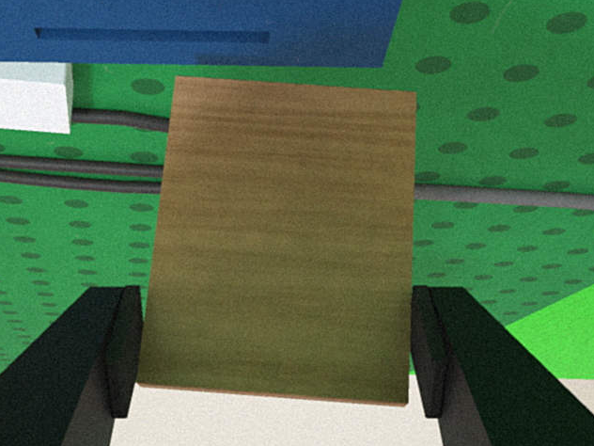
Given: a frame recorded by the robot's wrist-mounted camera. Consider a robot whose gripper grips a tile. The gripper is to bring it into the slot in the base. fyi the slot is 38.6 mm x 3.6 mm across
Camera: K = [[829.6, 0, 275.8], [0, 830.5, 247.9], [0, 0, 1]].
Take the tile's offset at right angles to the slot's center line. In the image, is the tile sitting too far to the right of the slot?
Yes

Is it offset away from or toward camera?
Toward

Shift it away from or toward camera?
Away

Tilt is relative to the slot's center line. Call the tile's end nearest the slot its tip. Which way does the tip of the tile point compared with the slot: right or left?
Right

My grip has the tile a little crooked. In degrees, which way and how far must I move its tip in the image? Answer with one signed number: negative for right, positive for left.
4°

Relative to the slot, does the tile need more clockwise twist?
Yes.
